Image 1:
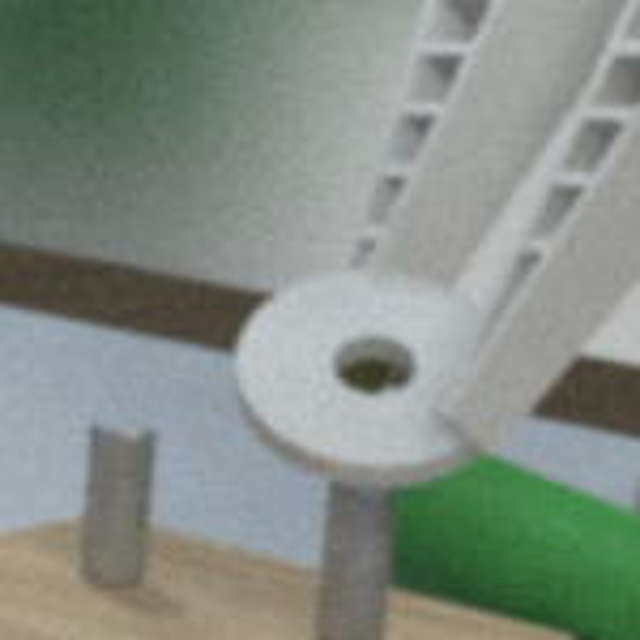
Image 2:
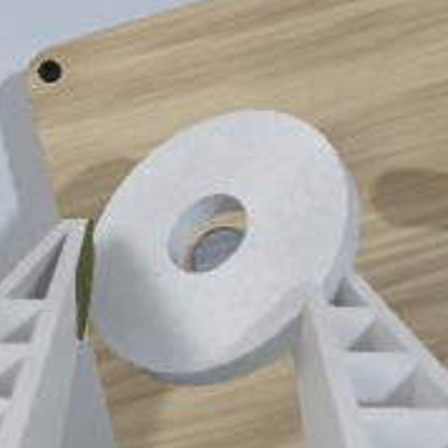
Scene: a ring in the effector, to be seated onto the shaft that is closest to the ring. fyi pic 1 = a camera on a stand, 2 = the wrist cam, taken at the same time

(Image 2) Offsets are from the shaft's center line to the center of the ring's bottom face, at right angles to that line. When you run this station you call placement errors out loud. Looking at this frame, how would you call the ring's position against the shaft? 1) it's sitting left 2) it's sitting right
2
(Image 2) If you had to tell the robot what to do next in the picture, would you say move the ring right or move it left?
I'd say move it left.
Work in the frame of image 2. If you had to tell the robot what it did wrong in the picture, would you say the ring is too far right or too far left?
I'd say it's too far right.
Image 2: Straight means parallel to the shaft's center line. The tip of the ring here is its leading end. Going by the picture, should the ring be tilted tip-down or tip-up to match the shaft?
tip-up
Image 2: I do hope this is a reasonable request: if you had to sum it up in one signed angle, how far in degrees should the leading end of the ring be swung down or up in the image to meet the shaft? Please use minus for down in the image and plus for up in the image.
+22°
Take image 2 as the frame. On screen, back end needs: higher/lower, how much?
Lower, 22°
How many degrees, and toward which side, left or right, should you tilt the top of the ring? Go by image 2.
25 degrees, right
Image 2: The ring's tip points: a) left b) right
b
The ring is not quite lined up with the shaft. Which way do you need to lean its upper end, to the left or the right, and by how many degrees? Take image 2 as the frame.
To the right, 25°
